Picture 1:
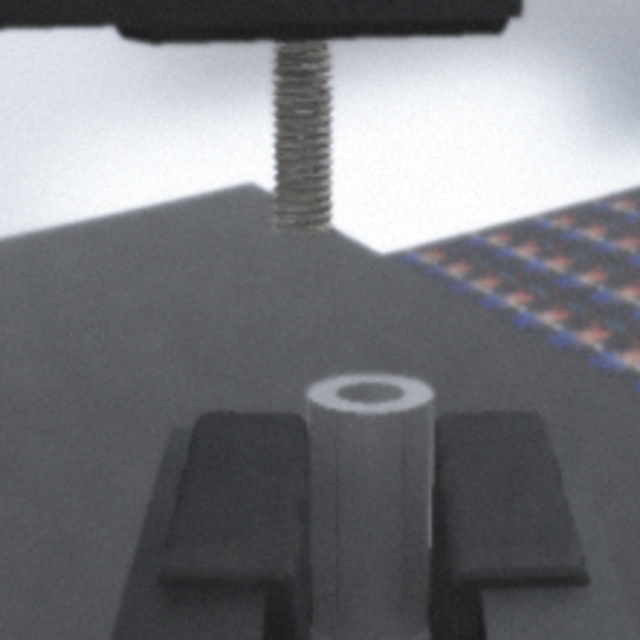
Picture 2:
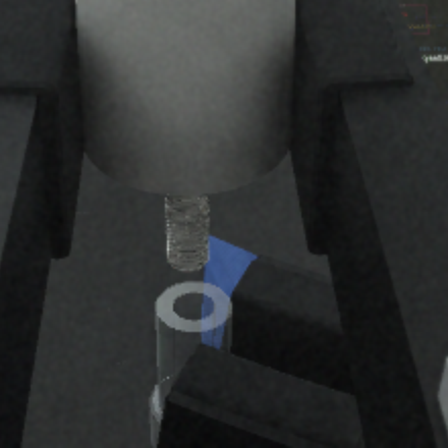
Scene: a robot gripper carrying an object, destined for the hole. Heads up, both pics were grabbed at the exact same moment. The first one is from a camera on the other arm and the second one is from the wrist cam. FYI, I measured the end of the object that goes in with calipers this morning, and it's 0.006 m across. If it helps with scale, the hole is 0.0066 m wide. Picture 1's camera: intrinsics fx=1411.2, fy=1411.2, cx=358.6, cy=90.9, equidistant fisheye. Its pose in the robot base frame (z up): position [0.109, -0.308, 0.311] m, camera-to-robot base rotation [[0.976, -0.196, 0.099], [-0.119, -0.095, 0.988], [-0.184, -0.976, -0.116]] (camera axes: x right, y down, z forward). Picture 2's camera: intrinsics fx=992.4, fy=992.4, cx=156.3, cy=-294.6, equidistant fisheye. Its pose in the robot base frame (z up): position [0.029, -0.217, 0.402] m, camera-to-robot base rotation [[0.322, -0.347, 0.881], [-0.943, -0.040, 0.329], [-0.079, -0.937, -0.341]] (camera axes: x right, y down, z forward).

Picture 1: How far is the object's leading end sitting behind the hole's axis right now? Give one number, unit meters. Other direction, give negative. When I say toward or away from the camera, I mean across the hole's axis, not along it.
-0.0017

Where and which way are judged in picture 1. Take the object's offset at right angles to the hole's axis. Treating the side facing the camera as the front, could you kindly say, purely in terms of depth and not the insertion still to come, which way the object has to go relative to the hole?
Toward the back

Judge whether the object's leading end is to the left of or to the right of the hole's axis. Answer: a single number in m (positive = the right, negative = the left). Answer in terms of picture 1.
-0.0061

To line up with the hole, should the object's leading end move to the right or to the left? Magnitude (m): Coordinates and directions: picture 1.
right, 0.0061 m
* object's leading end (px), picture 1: (303, 229)
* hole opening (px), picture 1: (370, 392)
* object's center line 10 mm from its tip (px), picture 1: (302, 120)
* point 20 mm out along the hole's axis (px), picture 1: (370, 183)
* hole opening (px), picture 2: (193, 306)
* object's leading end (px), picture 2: (187, 259)
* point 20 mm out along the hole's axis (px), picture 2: (193, 212)
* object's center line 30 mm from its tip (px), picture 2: (186, 88)
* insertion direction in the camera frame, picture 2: [0.02, 0.99, 0.17]
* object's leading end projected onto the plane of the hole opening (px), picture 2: (187, 333)
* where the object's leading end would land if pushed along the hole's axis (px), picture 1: (304, 398)
